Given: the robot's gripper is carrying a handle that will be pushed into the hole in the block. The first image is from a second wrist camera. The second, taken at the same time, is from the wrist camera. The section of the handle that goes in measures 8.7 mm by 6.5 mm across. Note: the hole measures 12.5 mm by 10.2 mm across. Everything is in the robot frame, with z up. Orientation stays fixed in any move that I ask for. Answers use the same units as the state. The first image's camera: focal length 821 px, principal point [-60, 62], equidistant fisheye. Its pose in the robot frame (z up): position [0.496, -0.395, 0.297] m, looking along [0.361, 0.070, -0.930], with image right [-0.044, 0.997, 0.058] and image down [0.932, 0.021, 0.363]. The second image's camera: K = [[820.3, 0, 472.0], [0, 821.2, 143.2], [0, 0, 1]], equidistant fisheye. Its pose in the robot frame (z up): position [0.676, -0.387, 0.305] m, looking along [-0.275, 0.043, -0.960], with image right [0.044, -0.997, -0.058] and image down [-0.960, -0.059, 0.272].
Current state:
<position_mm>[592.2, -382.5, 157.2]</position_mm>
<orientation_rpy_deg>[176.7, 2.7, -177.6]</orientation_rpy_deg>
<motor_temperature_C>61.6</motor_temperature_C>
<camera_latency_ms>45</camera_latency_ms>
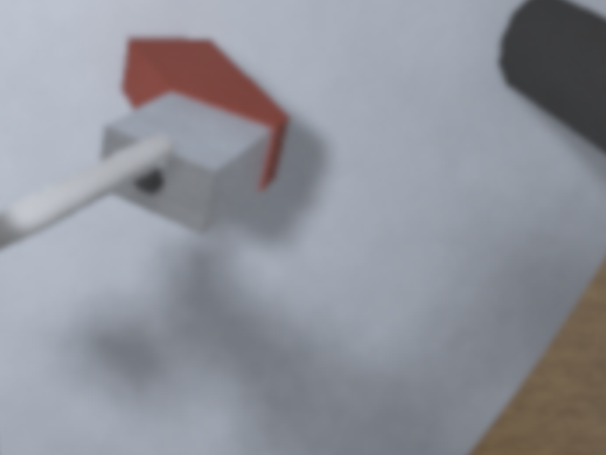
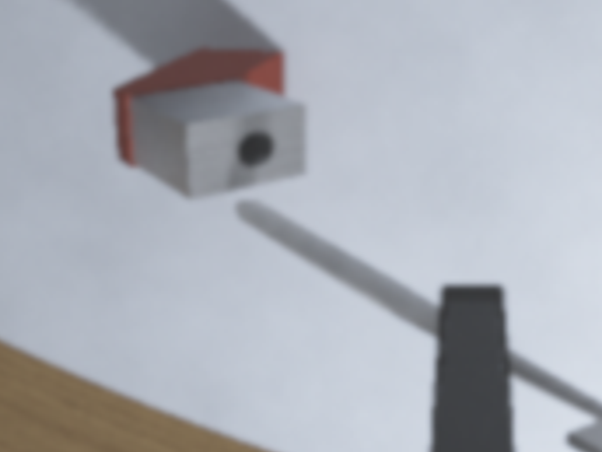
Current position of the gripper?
[592.2, -382.5, 157.2]

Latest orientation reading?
[176.7, 2.7, -177.6]

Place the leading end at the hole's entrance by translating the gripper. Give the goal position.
[606.9, -384.6, 150.0]
